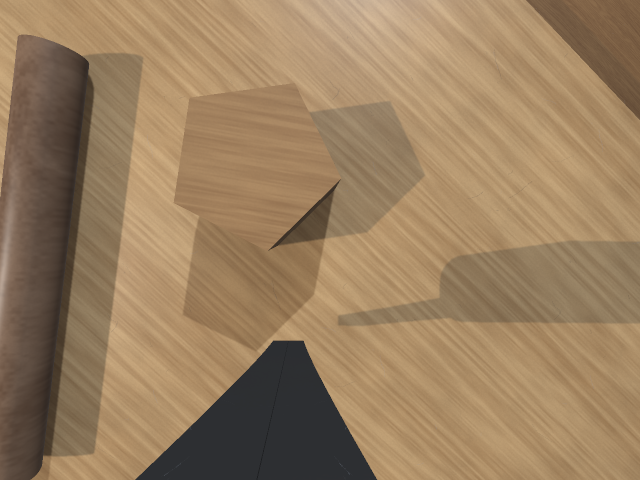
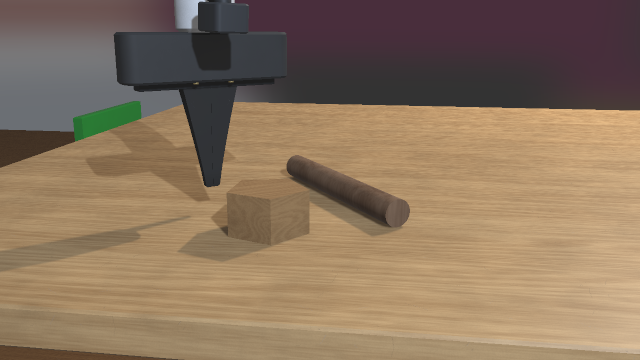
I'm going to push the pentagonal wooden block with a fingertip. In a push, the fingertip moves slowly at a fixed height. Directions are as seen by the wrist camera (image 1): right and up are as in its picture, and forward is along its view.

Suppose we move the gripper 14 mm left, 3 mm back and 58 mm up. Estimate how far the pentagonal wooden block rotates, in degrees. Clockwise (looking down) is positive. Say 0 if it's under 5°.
0

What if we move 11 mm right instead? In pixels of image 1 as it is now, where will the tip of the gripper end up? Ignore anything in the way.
(312, 345)
